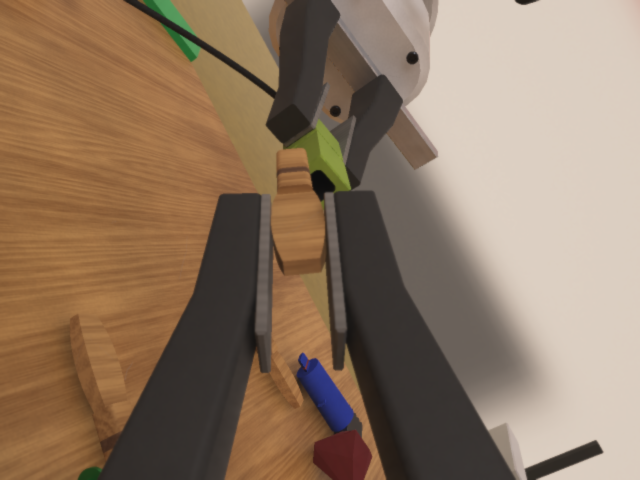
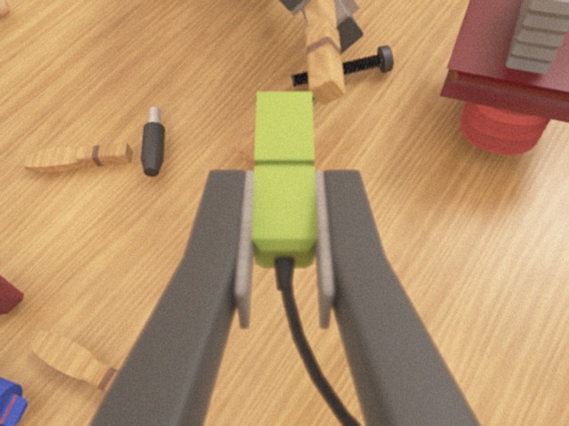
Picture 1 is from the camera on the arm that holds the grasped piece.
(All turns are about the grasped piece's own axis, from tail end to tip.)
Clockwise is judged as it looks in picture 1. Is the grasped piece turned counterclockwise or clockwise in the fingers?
counterclockwise

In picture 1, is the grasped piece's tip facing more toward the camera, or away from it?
away

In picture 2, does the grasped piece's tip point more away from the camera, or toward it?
toward
